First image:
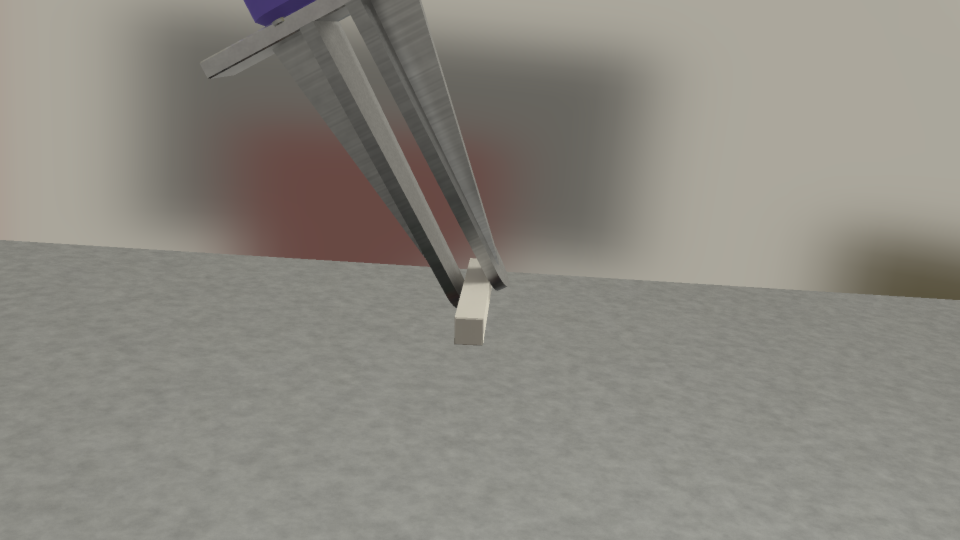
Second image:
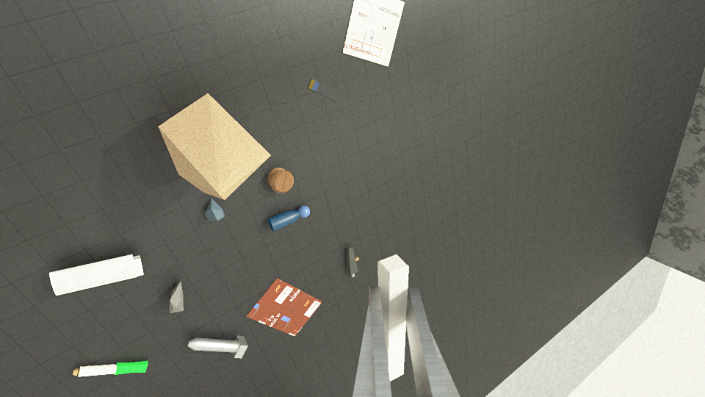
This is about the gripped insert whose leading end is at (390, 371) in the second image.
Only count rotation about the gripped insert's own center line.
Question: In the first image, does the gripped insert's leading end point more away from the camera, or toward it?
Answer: toward
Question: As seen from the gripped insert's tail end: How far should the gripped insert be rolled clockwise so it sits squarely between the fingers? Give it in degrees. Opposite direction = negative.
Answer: 28
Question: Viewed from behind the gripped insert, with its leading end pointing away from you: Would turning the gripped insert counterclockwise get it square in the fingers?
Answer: no
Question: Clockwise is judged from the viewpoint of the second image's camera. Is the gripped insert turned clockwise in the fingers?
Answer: no
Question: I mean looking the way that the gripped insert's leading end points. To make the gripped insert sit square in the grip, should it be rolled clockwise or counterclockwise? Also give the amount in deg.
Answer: 28° clockwise
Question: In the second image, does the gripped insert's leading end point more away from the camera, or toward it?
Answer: away
